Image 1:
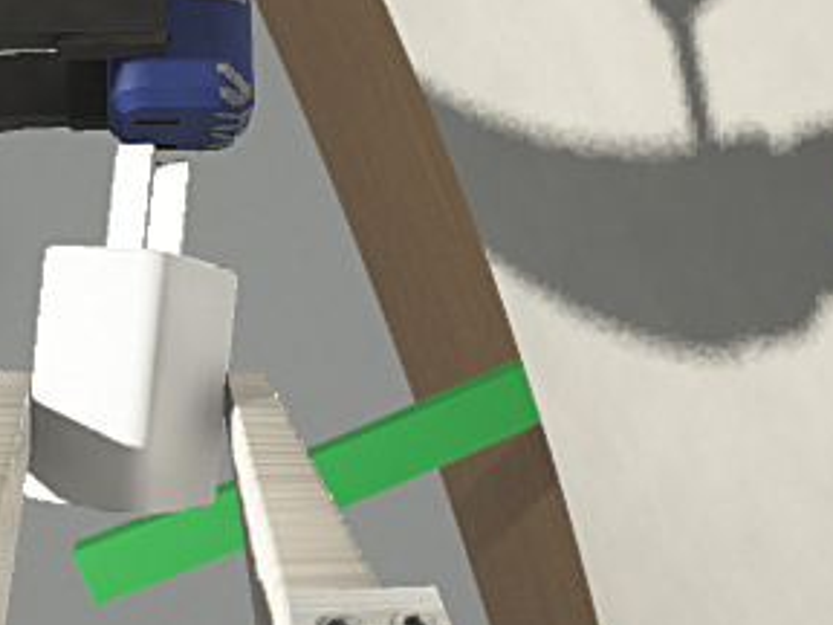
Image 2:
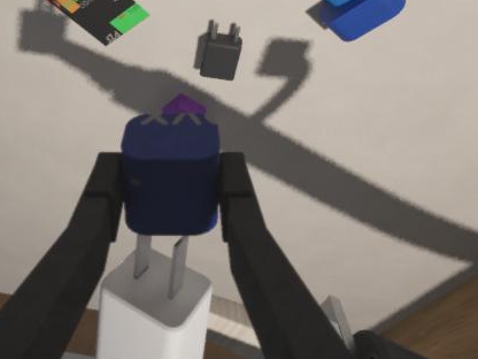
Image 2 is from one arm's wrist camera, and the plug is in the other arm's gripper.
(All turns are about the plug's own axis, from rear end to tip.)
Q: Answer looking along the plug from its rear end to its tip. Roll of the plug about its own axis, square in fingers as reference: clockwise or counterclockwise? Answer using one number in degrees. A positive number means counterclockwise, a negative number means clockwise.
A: +30.7
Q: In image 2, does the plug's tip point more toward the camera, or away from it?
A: toward
